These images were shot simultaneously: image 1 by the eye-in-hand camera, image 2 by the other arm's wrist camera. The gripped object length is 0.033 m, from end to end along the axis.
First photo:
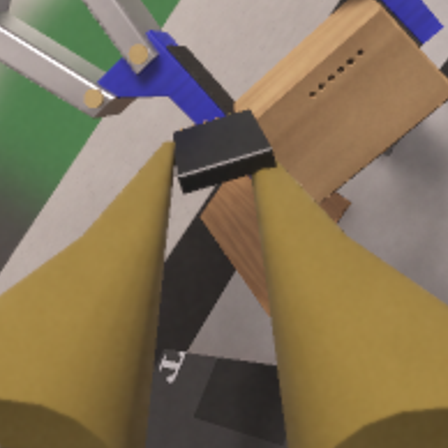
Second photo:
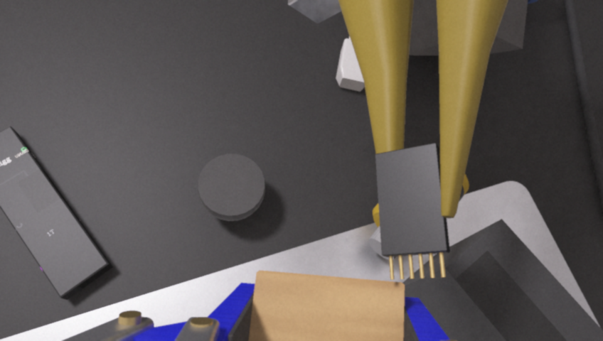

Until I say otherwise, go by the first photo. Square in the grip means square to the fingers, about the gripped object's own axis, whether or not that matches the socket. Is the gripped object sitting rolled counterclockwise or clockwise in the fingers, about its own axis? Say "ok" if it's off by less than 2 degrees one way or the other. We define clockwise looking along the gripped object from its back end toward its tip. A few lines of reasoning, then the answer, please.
Across its tip, its midline runs from x=180, y=130 to x=242, y=111
Square in the fingers, that would run from x=179, y=121 to x=243, y=120
So it's rolled about 16° counterclockwise
Answer: Counterclockwise

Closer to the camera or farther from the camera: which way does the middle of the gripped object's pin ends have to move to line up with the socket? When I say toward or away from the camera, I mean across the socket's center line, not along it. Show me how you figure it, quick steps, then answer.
The first photo: tip at x=211, y=120, socket at x=336, y=74
The second photo: tip at x=417, y=278, socket at x=315, y=275
Let g be the gap along the axis, d the offset away from the first photo's camera, and s the offset to the right in the first photo
s ≈ -27.2 mm
In the first photo it looks -6.1 mm out along the axis: 0.31 g + 0.91 d + 0.28 s = -6.1
In the second photo it looks 1.5 mm out along the axis: 1.0 g - 0.06 d - 0.03 s = 1.5
Solving: g = 0.8 mm, d = 1.4 mm
Answer: Closer

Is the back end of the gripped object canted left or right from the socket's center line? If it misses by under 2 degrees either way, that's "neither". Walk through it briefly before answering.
Tip at x=211, y=120
30 mm back along its center line: x=225, y=165
If it were straight, that would be at x=212, y=176
The difference has a component of 15.8 px right
At about 5.87 px/mm, that's 15.8 / 5.87 = 2.7 mm
Its back end leans asin(2.7 / 30) = 5° that way, so its tip points left
Answer: Right

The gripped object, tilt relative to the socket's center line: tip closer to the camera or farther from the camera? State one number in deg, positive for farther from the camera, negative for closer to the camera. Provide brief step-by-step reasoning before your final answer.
If it were straight, the gripped object would be seen about 18° from end-on
It's seen about 15° from end-on
Its back end leans 18 - 15 = 3° closer to the camera, so its tip points farther from the camera
Answer: 3

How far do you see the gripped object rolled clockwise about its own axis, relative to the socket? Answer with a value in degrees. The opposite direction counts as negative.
27

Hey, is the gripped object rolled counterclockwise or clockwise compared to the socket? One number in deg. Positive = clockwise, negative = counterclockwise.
27
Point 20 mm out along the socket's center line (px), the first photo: x=355, y=103
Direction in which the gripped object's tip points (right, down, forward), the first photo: [-0.01, -0.28, 0.96]
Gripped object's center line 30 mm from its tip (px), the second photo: x=407, y=161
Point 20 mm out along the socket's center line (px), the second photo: x=321, y=203
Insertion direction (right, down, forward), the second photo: [-0.09, 0.96, -0.28]
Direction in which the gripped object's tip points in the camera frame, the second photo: [0.01, 0.96, -0.29]
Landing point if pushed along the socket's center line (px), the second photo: x=417, y=281
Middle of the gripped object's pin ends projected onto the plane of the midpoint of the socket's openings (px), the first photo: x=211, y=119

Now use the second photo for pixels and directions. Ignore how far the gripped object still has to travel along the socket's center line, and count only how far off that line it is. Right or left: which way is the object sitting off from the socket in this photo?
right

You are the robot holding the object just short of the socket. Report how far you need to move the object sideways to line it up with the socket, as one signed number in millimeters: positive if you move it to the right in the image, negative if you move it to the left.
-25.8 mm
